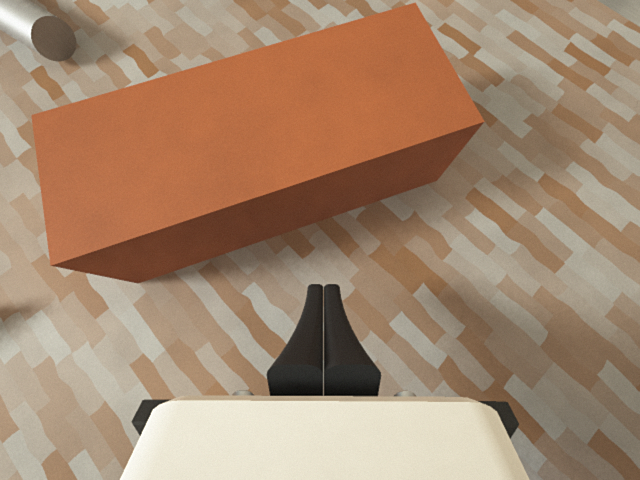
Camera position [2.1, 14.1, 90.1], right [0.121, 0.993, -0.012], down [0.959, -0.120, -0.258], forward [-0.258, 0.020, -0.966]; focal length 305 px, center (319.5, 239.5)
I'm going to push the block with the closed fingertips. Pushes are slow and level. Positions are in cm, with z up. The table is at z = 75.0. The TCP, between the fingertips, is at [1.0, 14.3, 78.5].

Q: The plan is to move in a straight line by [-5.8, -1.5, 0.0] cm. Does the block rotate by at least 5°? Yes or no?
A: No
